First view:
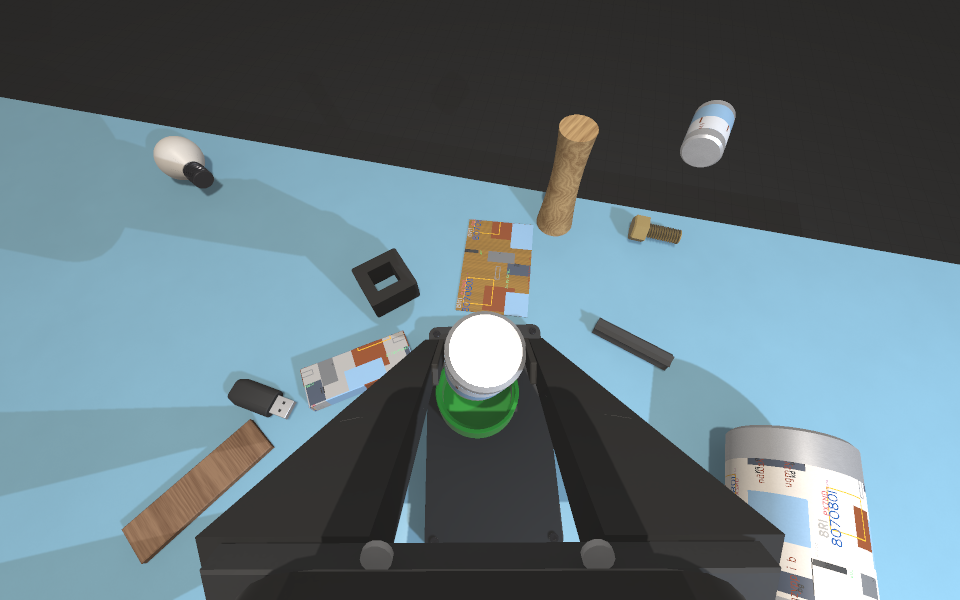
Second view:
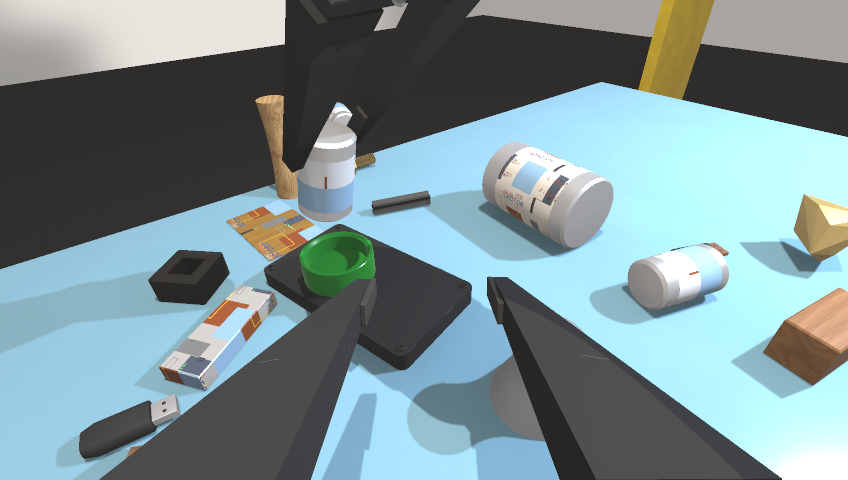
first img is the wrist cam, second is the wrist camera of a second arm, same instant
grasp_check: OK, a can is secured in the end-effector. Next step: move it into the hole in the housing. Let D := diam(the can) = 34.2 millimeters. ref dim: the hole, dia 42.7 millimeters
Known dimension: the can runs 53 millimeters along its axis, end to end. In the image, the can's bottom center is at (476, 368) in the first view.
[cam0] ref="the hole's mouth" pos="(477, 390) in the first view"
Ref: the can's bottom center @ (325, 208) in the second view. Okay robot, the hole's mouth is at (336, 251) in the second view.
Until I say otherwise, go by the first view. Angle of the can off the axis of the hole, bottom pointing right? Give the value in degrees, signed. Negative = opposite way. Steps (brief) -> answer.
Bottom at (476, 368)
50 mm back along its center line: (485, 351)
If it were straight, that would be at (476, 331)
The difference has a component of 8.8 px right
At about 2.38 px/mm, that's 8.8 / 2.38 = 3.7 mm
Its top leans asin(3.7 / 50) = 4° that way, so its bottom points left
Final answer: -4
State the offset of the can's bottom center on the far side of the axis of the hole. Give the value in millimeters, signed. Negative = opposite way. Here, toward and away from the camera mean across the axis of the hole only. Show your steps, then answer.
The first view: bottom at (476, 368), hole at (477, 390)
The second view: bottom at (325, 208), hole at (336, 251)
Let g be the gap along the axis, d the offset away from the first view's camera, and s the offset to the right in the first view
s ≈ -0.1 mm
In the first view it looks 11.4 mm out along the axis: 0.25 g + 0.97 d = 11.4
In the second view it looks 29.1 mm out along the axis: 0.81 g + 0.48 d + 0.34 s = 29.1
Solving: g = 34.2 mm, d = 2.9 mm
Final answer: 2.9
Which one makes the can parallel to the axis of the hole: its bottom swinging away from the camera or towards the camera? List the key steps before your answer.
If it were straight, the can would be seen about 18° from end-on
It's seen about 9° from end-on
Its top leans 18 - 9 = 9° towards the camera, so its bottom points away from the camera
Final answer: Towards
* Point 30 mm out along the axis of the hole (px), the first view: (477, 375)
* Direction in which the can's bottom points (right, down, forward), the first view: [-0.07, 0.30, 0.95]
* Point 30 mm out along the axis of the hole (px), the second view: (329, 215)
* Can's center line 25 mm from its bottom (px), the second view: (326, 174)
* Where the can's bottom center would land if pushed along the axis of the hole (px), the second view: (333, 250)
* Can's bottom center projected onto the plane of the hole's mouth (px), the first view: (476, 385)
